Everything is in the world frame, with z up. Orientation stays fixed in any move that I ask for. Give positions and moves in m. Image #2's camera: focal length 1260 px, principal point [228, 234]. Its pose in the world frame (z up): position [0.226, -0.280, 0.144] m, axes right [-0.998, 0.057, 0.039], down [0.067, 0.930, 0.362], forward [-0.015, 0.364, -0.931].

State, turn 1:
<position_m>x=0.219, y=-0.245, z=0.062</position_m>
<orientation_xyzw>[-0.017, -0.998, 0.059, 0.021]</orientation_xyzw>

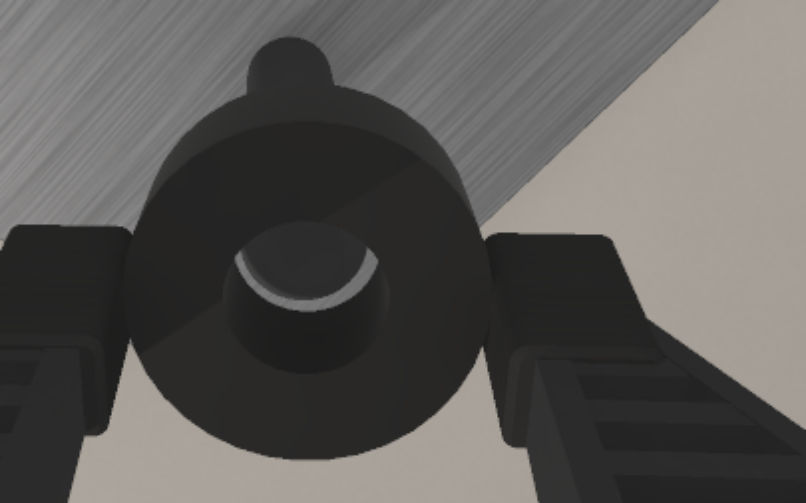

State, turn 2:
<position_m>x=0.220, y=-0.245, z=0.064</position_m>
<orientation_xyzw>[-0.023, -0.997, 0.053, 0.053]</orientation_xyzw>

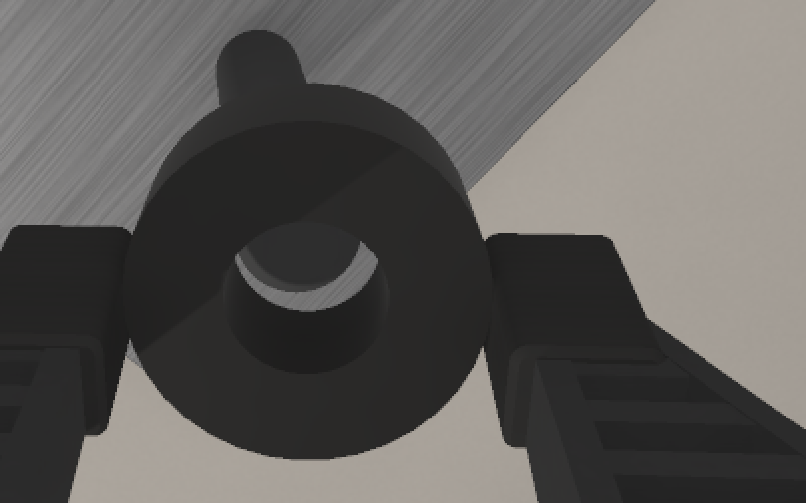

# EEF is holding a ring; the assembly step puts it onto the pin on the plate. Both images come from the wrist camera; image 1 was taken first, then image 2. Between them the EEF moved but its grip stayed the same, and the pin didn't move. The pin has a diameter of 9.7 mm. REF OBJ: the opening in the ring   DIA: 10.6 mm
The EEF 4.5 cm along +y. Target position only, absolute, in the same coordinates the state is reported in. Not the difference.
x=0.220, y=-0.200, z=0.064
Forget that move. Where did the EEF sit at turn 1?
x=0.219, y=-0.245, z=0.062
